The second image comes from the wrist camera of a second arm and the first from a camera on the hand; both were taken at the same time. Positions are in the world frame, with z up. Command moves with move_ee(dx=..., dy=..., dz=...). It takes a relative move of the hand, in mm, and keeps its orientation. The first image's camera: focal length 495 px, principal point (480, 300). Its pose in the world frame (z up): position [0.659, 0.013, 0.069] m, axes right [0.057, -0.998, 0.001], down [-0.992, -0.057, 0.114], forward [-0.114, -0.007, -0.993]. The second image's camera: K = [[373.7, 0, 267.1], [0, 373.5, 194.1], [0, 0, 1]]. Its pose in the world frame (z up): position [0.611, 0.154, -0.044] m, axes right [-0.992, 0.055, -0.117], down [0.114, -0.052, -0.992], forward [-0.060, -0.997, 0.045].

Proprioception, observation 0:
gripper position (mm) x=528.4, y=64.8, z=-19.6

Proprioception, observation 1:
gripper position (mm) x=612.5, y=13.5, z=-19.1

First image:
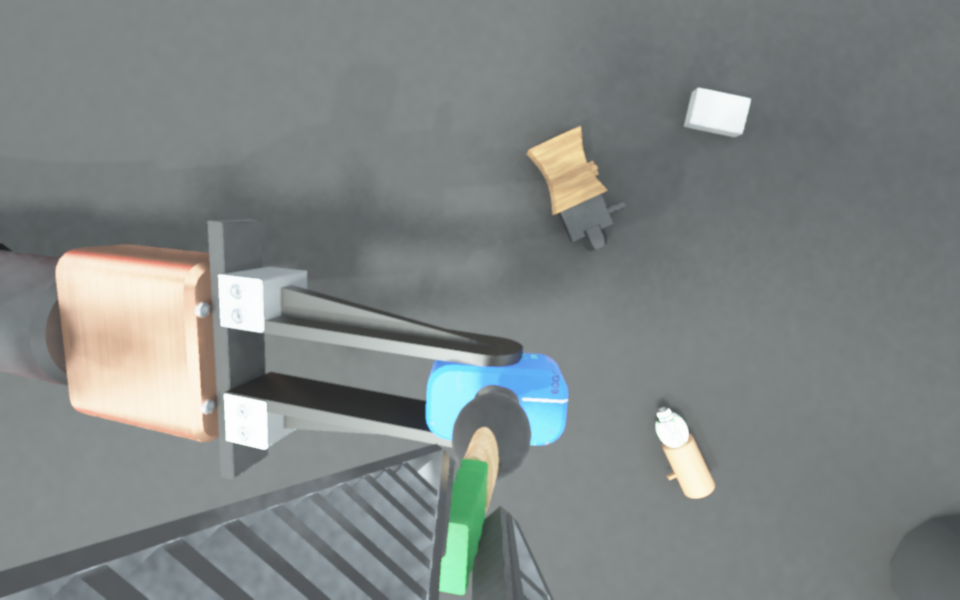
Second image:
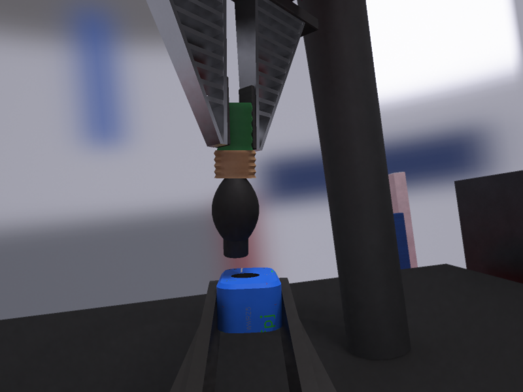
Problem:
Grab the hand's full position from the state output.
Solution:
x=612.5, y=13.5, z=-19.1
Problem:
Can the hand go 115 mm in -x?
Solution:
move_ee(dx=-115.0, dy=0.0, dz=0.0)
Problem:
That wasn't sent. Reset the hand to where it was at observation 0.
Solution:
move_ee(dx=-84.1, dy=51.3, dz=-0.5)
